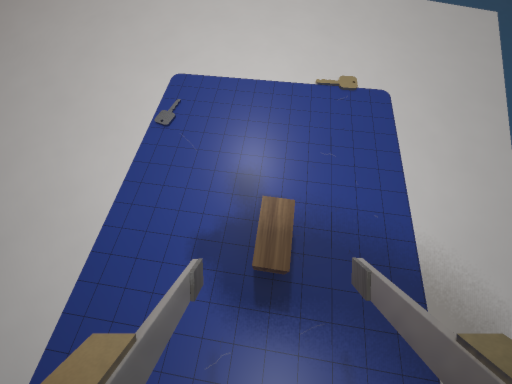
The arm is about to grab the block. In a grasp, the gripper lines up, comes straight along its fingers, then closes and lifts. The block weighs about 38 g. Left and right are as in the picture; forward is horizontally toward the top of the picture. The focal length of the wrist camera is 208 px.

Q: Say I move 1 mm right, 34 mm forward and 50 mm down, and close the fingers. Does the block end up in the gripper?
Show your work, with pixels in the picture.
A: Open fingertips: [222, 235] and [322, 234]
Their height above the table: 20 mm
Way in: clear.
The fingers overlap it by 25 mm from their tips.
Width at the pads: 31 mm
Once gripped, the pads press on it head-on.
Weight: about 38 g
Center of mass: [273, 235]
The pads can hold that.
Answer: Yes.
